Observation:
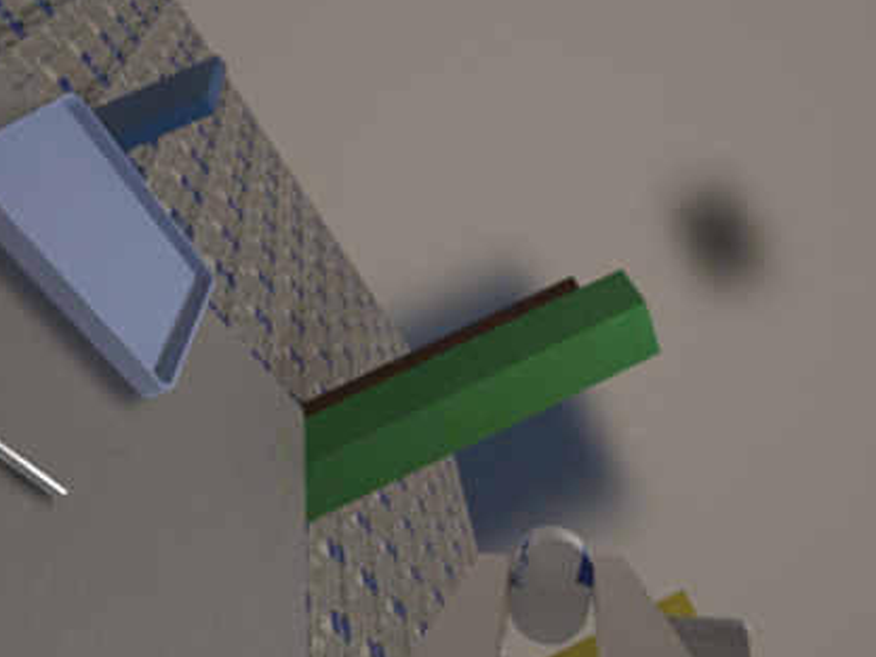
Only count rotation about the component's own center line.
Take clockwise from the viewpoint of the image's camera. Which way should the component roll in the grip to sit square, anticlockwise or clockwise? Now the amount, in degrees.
anticlockwise, 16°
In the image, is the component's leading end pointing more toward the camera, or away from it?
away
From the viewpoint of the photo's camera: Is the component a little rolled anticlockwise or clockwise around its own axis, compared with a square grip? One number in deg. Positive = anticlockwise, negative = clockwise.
-16
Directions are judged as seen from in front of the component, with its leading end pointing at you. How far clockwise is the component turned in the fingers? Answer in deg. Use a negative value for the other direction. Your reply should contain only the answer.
-16
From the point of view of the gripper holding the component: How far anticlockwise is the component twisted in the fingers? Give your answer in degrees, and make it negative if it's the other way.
-16
